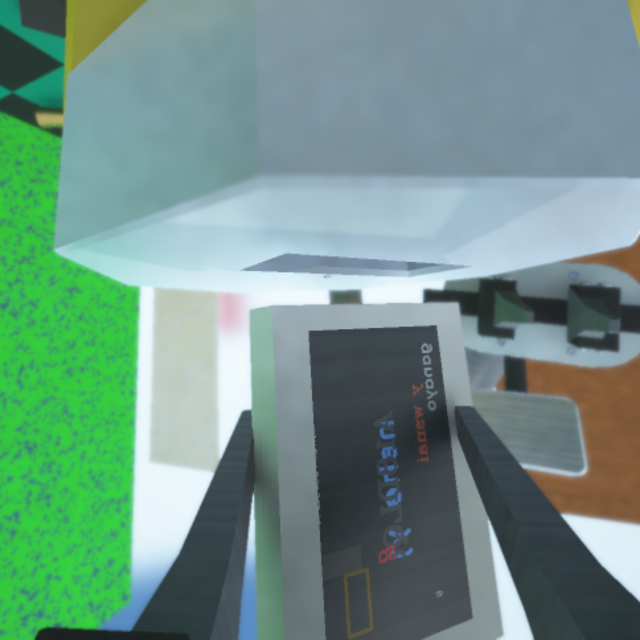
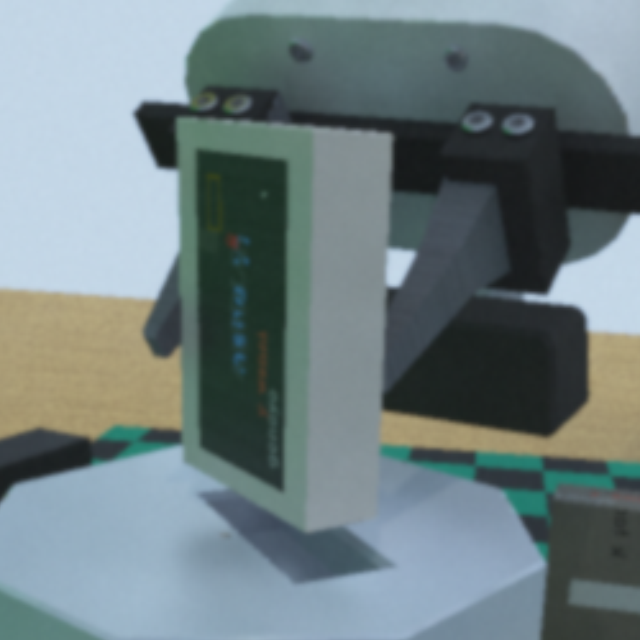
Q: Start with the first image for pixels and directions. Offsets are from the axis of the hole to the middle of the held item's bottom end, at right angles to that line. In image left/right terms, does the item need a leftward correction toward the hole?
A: No

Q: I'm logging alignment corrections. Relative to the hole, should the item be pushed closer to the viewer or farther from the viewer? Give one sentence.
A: It should be pushed closer to the viewer.
